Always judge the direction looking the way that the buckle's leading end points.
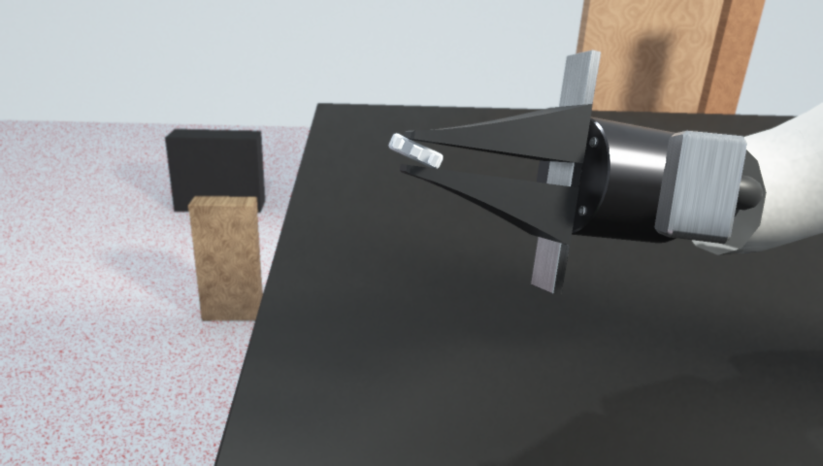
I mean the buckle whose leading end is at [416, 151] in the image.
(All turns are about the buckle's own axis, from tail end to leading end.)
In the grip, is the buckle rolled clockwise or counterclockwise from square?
counterclockwise
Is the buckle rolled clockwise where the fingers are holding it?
no
